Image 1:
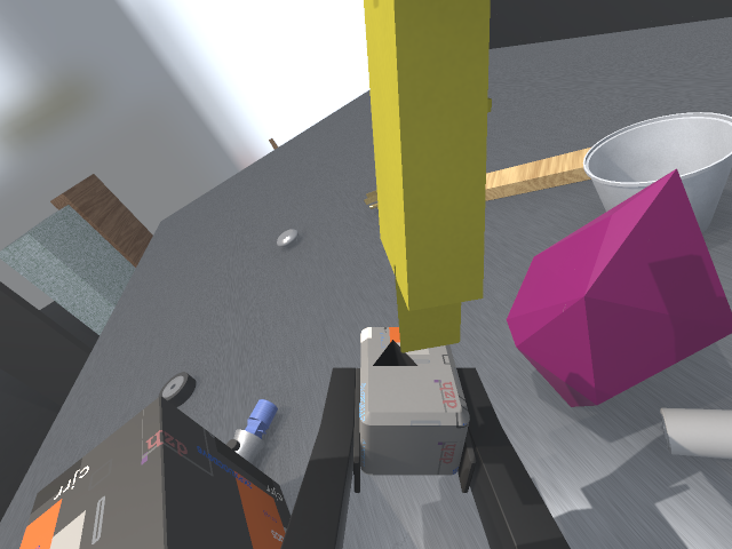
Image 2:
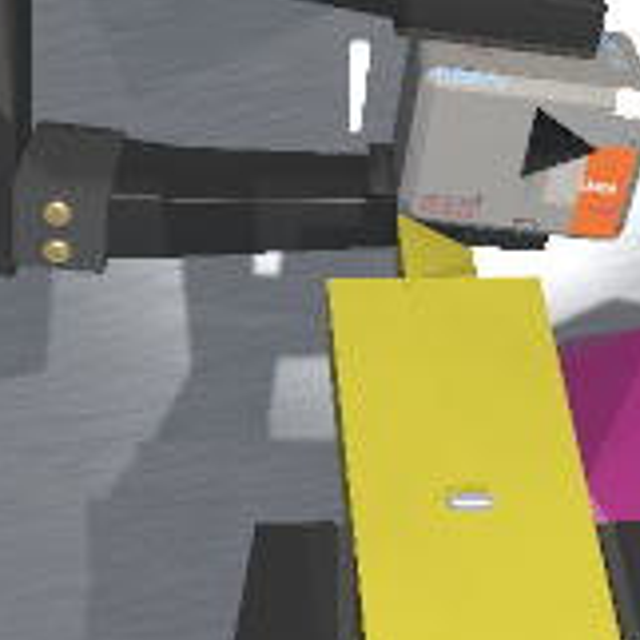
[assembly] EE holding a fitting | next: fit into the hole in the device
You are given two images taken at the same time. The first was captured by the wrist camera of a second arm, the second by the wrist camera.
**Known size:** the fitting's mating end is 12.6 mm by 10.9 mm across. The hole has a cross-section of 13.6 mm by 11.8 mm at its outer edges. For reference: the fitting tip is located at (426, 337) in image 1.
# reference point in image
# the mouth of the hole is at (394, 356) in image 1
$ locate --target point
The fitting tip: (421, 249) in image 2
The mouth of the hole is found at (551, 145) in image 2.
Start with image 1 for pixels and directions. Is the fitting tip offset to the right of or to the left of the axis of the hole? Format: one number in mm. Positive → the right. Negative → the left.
8

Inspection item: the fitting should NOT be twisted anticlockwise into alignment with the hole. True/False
True

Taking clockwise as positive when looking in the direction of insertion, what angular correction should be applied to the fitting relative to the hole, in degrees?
8°

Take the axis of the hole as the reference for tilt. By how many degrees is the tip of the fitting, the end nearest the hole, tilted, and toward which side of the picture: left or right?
6° to the right

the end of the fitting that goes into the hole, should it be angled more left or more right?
left

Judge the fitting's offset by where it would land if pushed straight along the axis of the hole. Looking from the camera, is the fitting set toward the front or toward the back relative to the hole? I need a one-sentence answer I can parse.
It is set toward the front.

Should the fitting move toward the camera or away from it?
away
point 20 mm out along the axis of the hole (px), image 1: (397, 303)
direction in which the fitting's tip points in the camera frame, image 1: [0.11, 0.84, 0.52]
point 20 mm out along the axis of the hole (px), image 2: (570, 214)
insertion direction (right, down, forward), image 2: [0.00, -0.53, 0.84]
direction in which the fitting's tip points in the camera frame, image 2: [-0.02, -0.44, 0.90]
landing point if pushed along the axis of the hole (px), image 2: (412, 153)
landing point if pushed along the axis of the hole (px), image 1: (416, 417)

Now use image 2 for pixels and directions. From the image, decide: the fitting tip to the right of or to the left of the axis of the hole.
left

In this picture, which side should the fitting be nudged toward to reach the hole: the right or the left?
It should be nudged toward the right.
